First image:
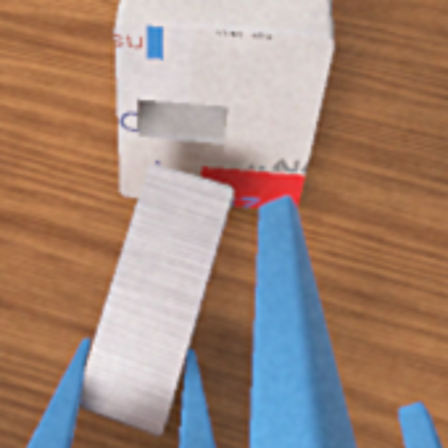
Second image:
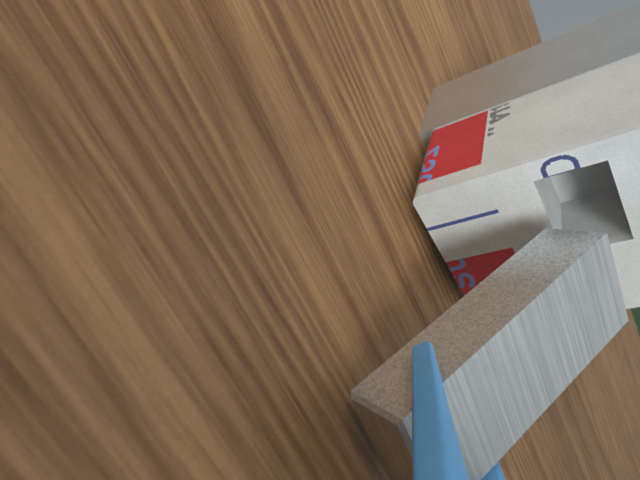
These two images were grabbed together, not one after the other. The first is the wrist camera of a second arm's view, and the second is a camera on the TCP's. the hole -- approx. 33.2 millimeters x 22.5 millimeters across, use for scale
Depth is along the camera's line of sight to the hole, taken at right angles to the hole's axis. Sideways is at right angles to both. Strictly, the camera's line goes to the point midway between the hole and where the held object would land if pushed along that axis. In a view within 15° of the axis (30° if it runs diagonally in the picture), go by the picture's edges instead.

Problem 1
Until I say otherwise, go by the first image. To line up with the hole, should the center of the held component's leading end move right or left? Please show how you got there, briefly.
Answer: Tip at [193, 177], hole at [181, 122]
Gap along the axis ≈ 23.2 mm
Pushed straight in, it lands at [197, 126]
Its miss has a component of 16.1 px right
Scale that way ≈ 2.67 px/mm
Offset = 16.1 / 2.67 = 6.0 mm
Final answer: left

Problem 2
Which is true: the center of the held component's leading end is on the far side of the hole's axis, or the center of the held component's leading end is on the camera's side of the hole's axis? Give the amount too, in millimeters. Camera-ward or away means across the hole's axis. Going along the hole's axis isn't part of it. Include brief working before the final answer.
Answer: The first image: tip at [193, 177], hole at [181, 122]
The second image: tip at [588, 271], hole at [584, 210]
Let g be the gap along the axis, d the offset away from the first image's camera, and s the offset to the right in the first image
s ≈ 6.0 mm
In the first image it looks 19.2 mm out along the axis: 0.78 g + 0.62 d - 0.01 s = 19.2
In the second image it looks -0.7 mm across the axis (right is positive): -0.99 d + 0.16 s = -0.7
Solving: g = 23.4 mm, d = 1.7 mm
Final answer: 1.7 mm to the far side

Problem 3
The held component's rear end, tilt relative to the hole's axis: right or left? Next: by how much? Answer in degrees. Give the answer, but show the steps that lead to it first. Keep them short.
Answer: Tip at [193, 177]
50 mm back along its center line: [151, 314]
If it were straight, that would be at [183, 304]
The difference has a component of 30.8 px left
At about 2.99 px/mm, that's 30.8 / 2.99 = 10.3 mm
Its rear end leans asin(10.3 / 50) = 12° that way, so its tip points right
Final answer: 12° left

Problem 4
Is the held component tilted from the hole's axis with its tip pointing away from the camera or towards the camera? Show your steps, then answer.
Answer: If it were straight, the held component would be seen about 55° from end-on
It's seen about 86° from end-on
Its rear end leans 86 - 55 = 31° away from the camera, so its tip points towards the camera
Final answer: towards
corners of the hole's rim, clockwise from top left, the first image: [137, 99], [228, 106], [224, 143], [137, 136]
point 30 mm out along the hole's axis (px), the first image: [175, 188]
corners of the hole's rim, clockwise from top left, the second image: [533, 181], [608, 160], [633, 239], [563, 253]
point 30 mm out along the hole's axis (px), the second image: [590, 271]
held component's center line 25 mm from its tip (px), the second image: [541, 316]
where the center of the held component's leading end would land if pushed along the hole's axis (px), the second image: [583, 225]
